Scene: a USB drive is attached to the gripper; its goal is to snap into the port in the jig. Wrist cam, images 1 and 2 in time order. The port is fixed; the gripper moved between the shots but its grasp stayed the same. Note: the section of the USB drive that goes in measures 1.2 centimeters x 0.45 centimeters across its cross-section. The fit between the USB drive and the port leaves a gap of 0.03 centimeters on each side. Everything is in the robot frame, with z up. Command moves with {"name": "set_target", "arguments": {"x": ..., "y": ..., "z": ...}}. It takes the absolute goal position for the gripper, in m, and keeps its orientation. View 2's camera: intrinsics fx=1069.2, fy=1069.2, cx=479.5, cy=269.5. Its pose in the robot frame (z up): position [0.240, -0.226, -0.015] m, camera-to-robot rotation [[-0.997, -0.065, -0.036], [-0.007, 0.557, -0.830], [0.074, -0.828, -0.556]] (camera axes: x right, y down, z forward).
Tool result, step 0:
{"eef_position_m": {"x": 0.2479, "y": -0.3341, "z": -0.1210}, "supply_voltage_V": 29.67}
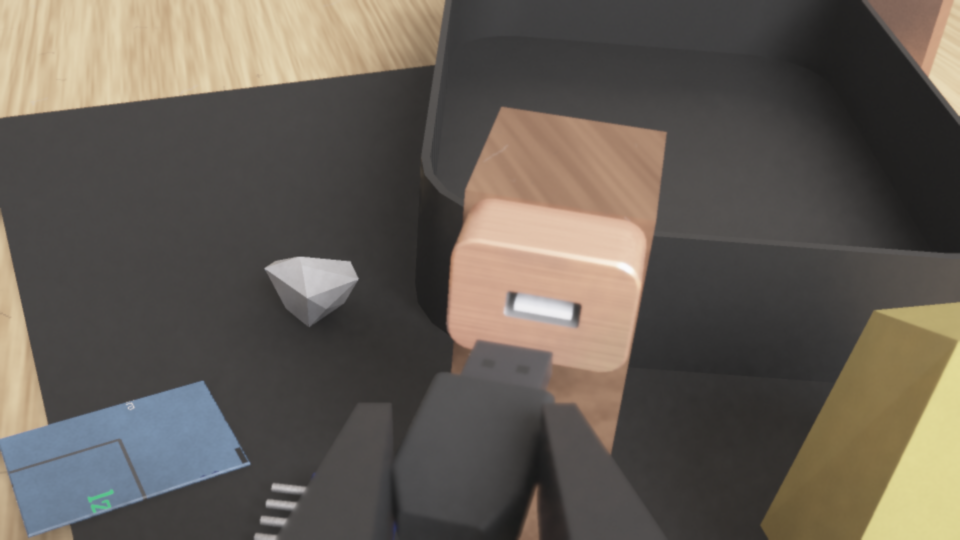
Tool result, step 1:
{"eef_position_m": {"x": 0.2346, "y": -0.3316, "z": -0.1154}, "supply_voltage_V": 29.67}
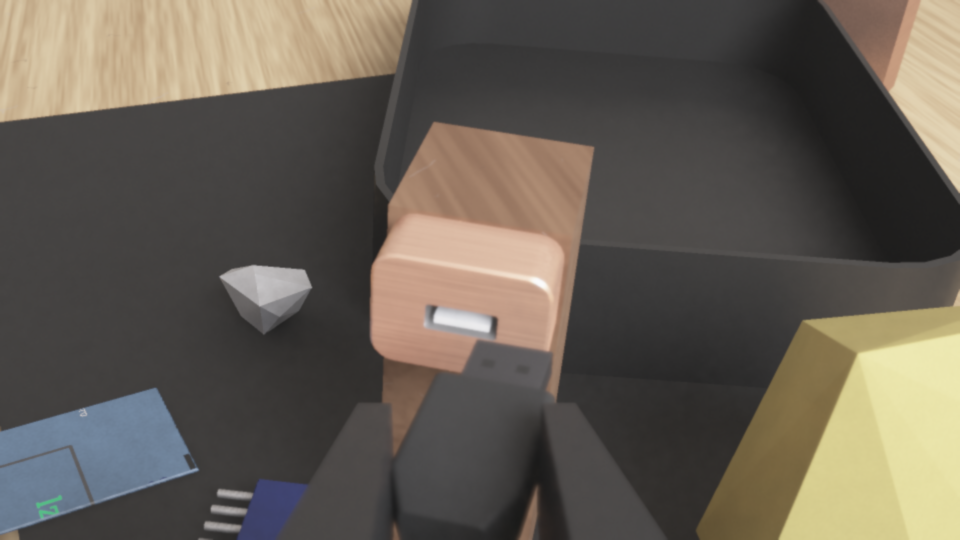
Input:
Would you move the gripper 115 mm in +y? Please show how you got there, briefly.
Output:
Now at {"x": 0.2346, "y": -0.3316, "z": -0.1154}
Move by {"x": 0.0000, "y": 0.1150, "z": 0.0000}
x: 0.2346 + 0.0000 = 0.2346
y: -0.3316 + 0.1150 = -0.2166
z: -0.1154 + 0.0000 = -0.1154
Answer: {"name": "set_target", "arguments": {"x": 0.2346, "y": -0.2166, "z": -0.1154}}
